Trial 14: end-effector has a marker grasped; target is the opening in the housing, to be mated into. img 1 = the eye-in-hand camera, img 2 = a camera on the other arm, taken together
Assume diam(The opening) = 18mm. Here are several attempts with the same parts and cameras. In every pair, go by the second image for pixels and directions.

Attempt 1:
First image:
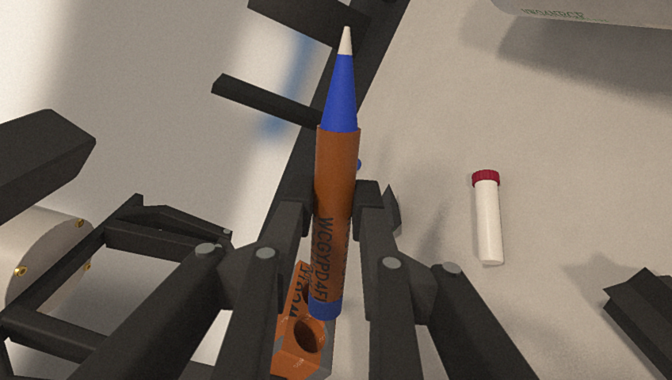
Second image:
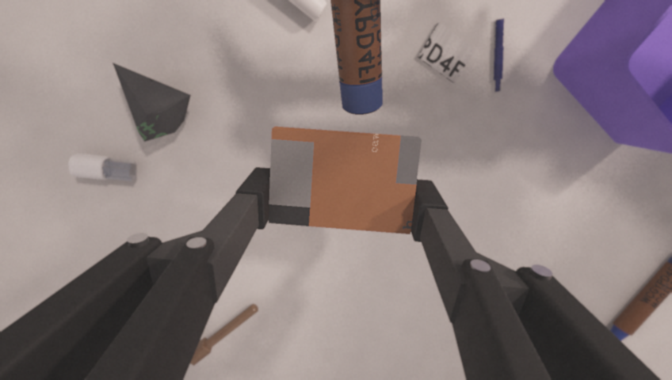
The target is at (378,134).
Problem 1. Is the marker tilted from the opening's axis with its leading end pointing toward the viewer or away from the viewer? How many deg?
away, 30°
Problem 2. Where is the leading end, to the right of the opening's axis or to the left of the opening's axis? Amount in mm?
left, 7.7 mm
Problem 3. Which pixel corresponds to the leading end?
(362,106)

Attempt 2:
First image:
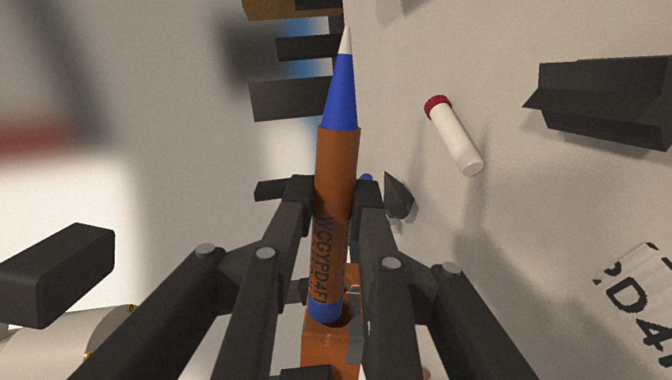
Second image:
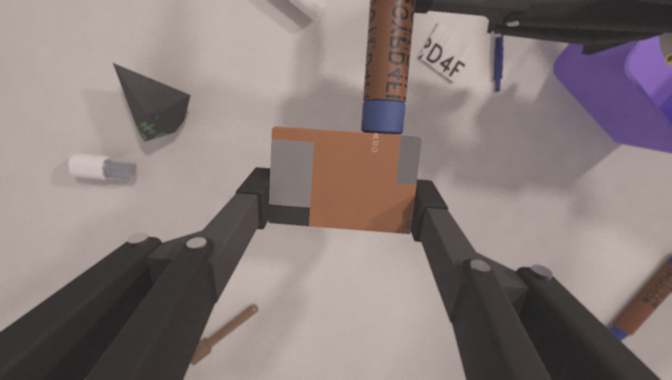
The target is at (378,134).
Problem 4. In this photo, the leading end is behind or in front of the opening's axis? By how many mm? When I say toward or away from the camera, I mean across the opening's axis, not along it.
in front, 5.1 mm
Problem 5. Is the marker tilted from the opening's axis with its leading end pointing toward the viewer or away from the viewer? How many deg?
0°
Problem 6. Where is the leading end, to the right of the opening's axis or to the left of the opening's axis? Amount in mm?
right, 1.2 mm
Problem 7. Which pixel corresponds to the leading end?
(381,133)

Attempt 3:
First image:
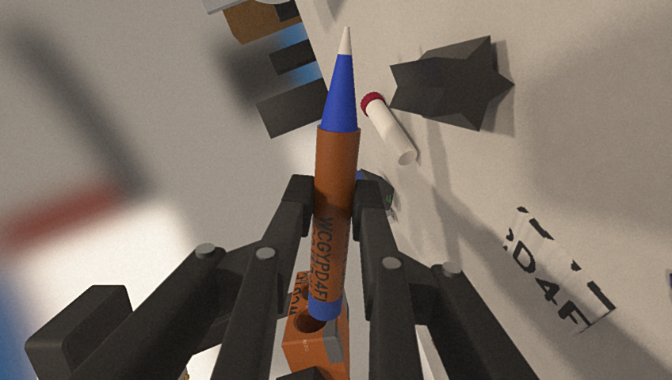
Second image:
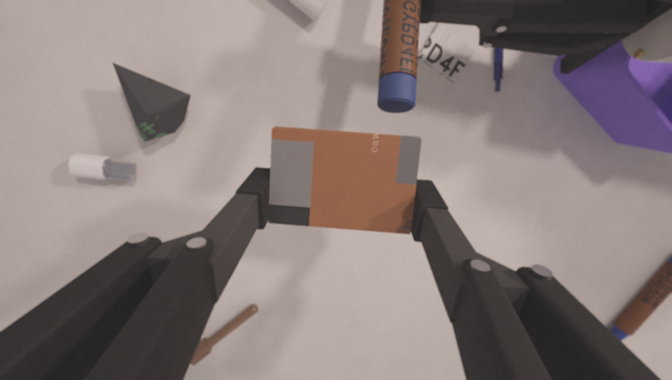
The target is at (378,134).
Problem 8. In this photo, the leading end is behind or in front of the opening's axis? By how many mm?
behind, 11.1 mm
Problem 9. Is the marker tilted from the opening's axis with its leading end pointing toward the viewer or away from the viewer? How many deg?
toward, 15°
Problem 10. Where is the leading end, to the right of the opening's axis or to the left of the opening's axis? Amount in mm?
right, 6.3 mm
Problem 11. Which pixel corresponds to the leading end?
(395,107)
